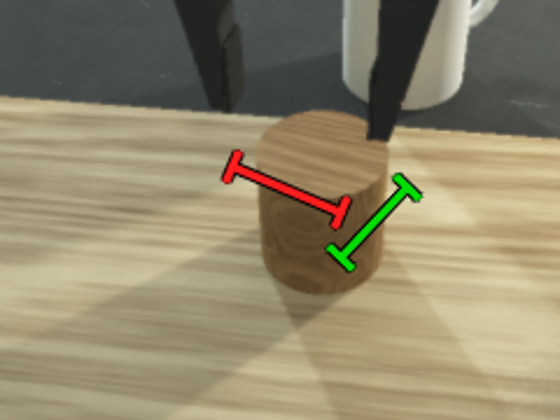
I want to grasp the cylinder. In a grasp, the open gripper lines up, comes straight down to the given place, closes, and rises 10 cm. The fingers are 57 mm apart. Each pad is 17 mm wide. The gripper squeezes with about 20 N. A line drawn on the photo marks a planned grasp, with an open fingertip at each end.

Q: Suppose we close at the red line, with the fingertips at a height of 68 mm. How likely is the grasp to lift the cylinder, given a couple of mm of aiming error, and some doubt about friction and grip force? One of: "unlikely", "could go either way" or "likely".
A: unlikely
